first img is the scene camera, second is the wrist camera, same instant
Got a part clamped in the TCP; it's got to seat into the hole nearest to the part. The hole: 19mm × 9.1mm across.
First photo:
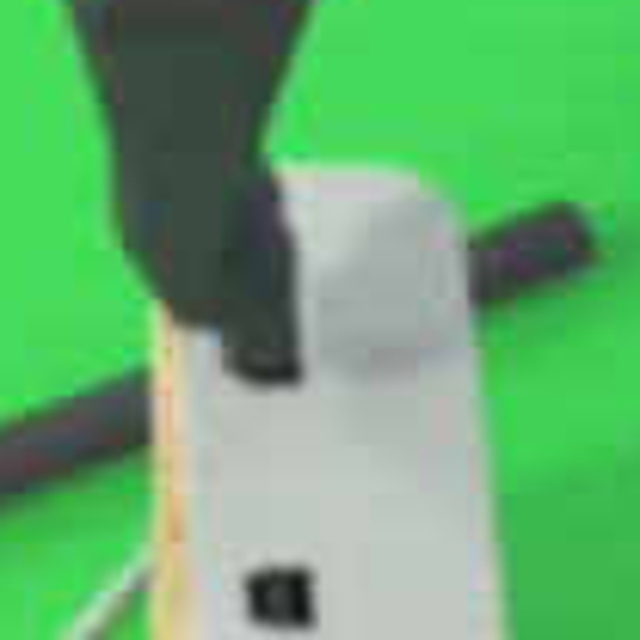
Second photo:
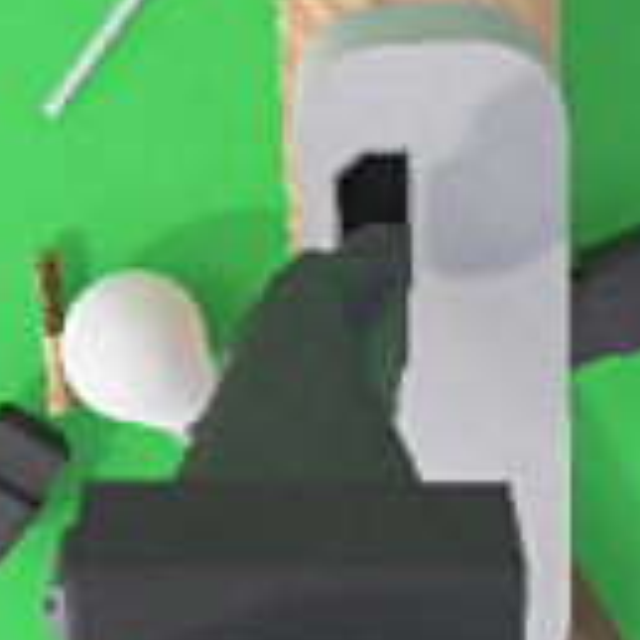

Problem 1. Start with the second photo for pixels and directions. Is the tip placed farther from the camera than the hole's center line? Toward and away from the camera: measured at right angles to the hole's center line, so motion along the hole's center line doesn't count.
yes

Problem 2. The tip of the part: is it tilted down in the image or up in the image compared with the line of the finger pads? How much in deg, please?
1° up

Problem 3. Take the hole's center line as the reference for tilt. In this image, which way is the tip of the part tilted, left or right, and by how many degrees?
Right, 22 degrees

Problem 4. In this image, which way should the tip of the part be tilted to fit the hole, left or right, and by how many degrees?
Left, 22 degrees
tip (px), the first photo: (263, 306)
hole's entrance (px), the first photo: (261, 323)
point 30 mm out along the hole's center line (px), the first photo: (268, 176)
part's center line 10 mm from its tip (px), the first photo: (233, 261)
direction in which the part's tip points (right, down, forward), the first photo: [0.46, 0.59, 0.66]
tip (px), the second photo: (377, 290)
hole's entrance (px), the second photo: (374, 222)
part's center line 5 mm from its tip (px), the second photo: (363, 309)
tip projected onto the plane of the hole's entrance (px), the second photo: (373, 253)
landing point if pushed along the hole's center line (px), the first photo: (261, 353)
